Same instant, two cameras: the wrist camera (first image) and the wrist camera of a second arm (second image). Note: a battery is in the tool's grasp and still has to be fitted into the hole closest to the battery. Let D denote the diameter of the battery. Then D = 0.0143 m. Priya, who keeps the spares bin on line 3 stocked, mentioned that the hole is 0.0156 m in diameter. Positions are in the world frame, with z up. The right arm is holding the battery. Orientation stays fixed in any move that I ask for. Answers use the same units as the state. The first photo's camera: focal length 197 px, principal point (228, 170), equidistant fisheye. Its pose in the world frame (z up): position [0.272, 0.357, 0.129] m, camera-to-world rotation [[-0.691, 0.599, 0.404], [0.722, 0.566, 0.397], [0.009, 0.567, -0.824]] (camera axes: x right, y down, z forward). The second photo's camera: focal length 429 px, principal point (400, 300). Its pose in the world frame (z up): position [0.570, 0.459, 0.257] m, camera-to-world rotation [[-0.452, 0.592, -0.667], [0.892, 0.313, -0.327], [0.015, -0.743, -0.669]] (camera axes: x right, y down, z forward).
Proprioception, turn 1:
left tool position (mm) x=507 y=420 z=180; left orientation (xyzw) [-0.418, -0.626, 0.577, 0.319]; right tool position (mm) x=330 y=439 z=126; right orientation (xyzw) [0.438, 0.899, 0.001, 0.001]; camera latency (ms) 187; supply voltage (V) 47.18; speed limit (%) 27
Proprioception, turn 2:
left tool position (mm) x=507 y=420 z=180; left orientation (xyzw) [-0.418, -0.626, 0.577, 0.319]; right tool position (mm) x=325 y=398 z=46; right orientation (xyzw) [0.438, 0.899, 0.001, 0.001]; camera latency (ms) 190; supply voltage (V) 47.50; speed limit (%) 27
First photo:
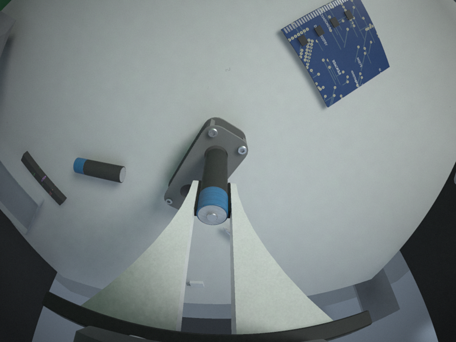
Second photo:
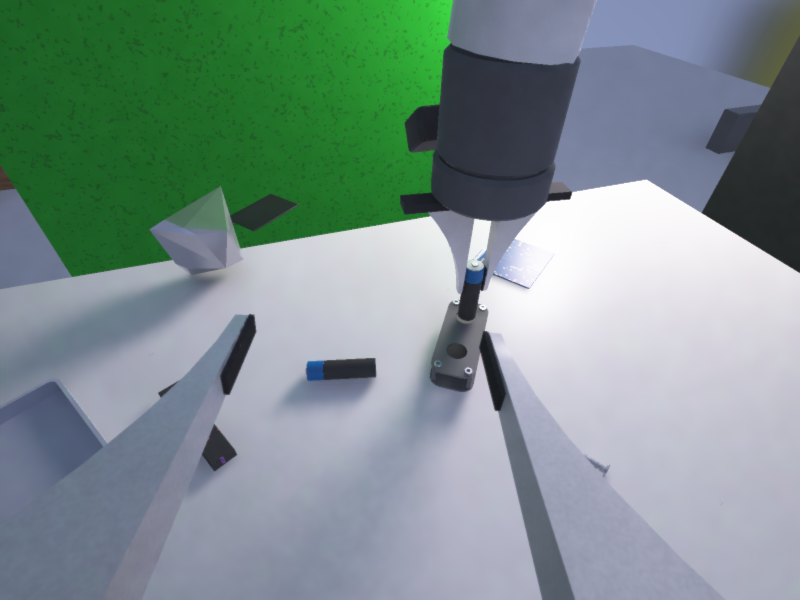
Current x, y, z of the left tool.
x=507 y=420 z=180
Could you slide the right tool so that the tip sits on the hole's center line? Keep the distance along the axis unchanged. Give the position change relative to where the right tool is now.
x=0 y=0 z=0
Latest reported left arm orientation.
[-0.418, -0.626, 0.577, 0.319]
